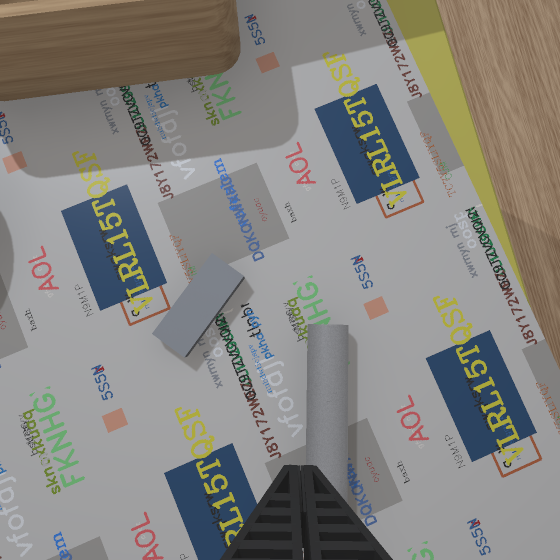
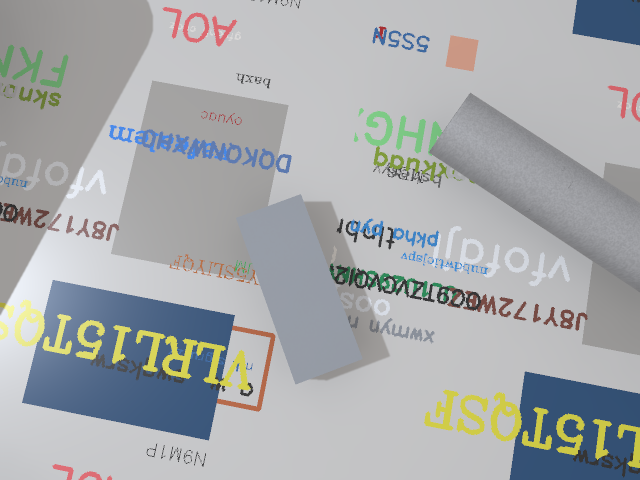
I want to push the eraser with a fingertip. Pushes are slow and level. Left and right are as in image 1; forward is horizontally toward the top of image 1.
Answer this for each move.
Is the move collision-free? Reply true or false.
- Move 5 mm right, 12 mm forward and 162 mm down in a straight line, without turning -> false
